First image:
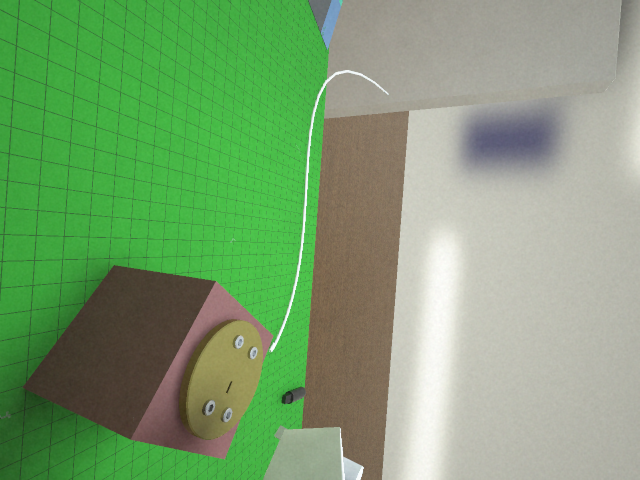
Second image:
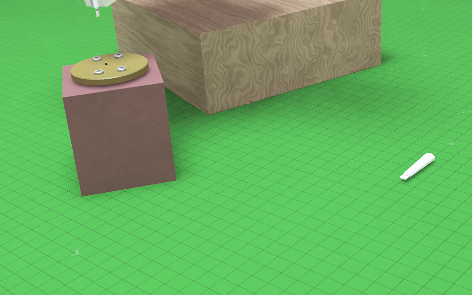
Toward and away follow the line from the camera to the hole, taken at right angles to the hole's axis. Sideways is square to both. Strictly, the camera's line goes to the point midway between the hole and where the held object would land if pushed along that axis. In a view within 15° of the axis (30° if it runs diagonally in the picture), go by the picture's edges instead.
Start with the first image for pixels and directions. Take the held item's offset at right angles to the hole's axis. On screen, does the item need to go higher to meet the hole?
Yes
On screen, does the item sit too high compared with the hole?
No
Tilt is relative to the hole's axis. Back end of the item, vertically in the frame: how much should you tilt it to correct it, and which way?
8°, up
